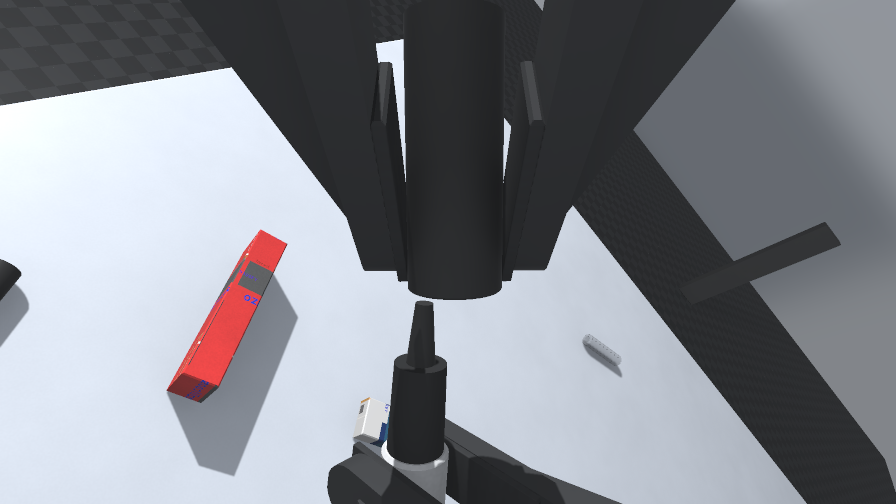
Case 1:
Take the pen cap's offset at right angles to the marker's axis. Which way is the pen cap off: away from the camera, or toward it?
toward
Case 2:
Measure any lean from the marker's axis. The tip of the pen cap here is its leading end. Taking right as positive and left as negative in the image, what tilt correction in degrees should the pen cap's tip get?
-4.2°
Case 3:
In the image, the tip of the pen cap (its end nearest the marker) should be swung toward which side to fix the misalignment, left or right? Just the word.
left
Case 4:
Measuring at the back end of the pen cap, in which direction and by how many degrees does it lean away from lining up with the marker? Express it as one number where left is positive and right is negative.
+4.2°
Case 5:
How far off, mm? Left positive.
-4.6 mm
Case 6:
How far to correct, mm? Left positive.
4.6 mm
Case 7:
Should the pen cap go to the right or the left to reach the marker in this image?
The left
